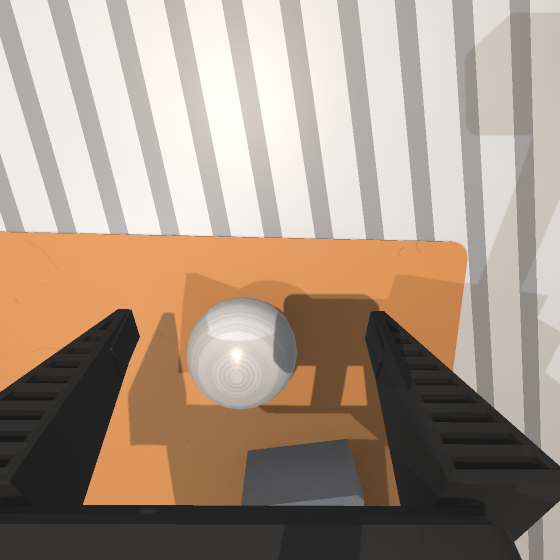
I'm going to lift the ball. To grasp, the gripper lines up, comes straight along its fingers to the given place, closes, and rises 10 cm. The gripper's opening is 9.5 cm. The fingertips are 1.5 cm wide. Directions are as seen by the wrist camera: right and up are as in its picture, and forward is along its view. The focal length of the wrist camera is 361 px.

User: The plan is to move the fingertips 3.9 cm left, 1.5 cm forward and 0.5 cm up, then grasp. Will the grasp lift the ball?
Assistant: No.
